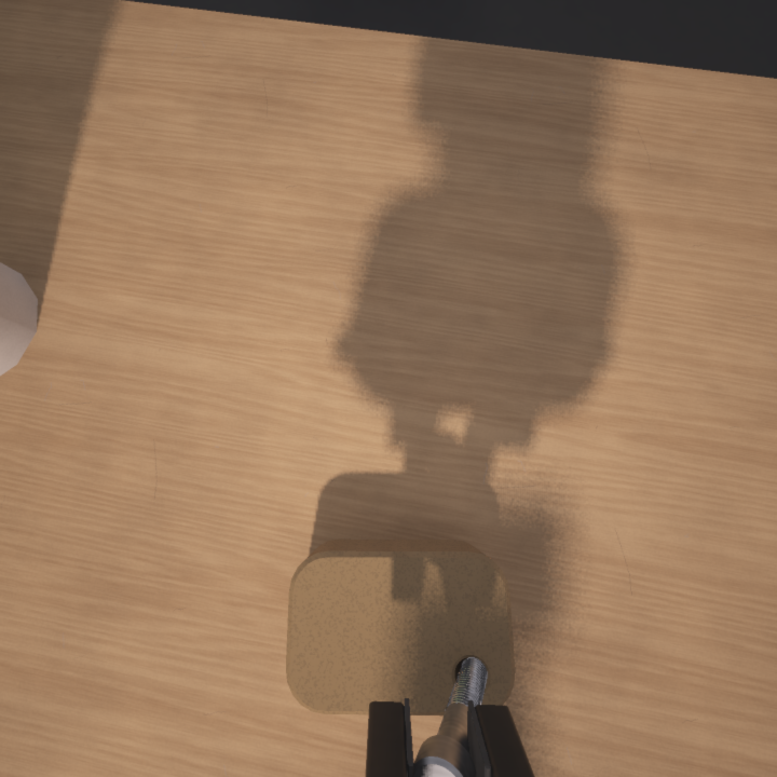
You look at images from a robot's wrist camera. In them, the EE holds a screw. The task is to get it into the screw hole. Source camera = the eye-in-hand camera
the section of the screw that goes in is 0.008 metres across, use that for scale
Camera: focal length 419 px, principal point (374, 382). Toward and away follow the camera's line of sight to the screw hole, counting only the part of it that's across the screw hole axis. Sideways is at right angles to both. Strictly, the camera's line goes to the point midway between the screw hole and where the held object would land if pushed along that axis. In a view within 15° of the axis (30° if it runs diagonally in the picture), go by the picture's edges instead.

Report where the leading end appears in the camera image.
(474, 671)
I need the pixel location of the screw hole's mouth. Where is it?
(471, 676)
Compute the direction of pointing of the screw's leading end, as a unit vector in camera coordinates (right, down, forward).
[0.36, 0.15, 0.92]
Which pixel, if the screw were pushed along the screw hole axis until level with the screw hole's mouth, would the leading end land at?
(472, 667)
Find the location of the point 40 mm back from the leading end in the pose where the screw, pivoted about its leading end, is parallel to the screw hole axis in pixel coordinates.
(514, 756)
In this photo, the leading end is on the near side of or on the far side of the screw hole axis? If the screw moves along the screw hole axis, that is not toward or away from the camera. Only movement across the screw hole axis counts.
near side
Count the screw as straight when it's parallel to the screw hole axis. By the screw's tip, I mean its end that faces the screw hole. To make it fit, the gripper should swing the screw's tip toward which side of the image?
Left
